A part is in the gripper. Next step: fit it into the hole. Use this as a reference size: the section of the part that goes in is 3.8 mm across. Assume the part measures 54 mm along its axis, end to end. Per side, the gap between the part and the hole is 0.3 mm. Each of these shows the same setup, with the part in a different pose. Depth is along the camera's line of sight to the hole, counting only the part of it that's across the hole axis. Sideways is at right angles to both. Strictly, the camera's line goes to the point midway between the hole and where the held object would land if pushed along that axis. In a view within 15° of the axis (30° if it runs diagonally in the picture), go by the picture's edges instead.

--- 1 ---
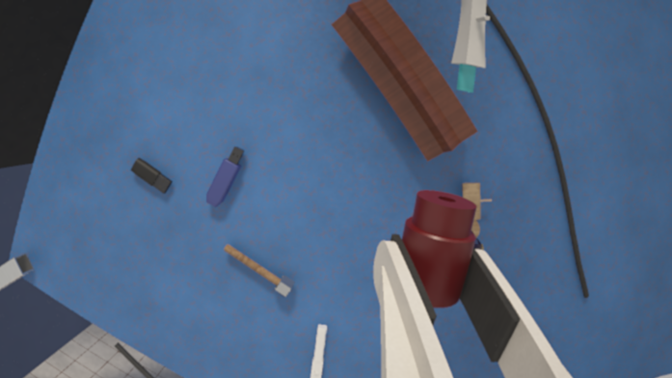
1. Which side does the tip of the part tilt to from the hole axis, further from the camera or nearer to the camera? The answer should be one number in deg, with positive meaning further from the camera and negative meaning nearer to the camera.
0
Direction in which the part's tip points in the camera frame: [-0.06, 0.91, 0.41]

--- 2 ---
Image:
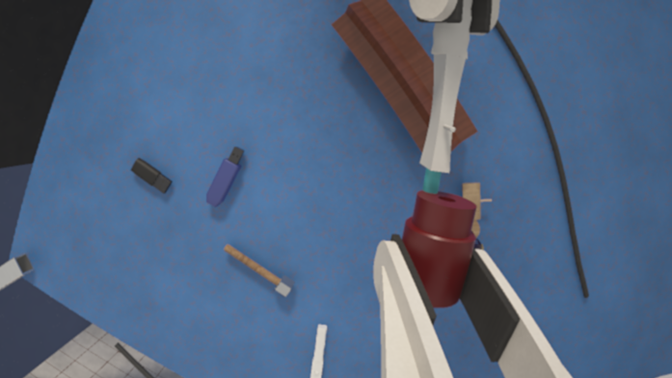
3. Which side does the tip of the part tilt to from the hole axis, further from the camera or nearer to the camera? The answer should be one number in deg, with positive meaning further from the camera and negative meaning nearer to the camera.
0
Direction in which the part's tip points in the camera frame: [-0.06, 0.91, 0.41]

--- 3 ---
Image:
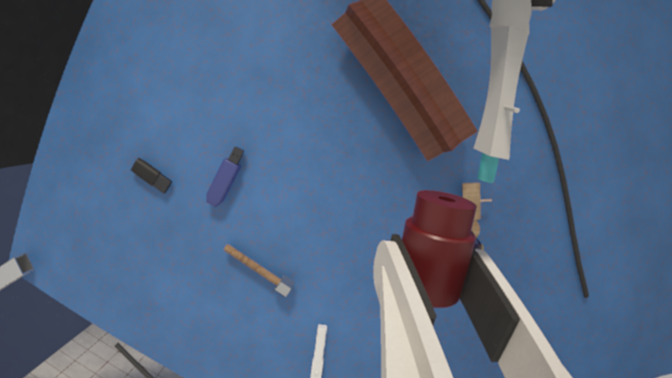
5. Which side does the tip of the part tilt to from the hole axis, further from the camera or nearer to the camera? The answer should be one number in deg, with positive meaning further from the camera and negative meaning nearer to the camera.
0
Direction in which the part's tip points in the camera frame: [-0.07, 0.91, 0.42]

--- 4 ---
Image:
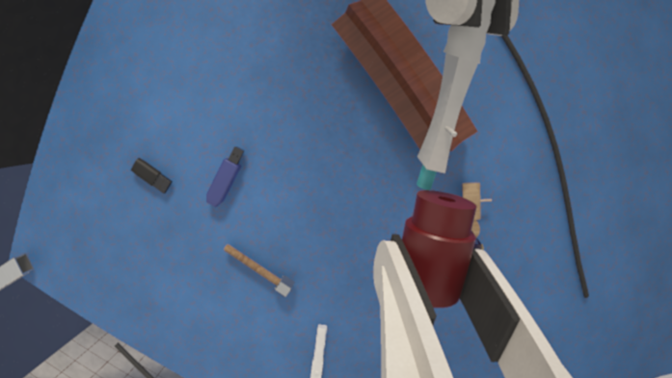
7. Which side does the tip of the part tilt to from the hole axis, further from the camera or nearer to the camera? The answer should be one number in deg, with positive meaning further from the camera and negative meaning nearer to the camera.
7
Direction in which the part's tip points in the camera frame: [-0.13, 0.82, 0.56]
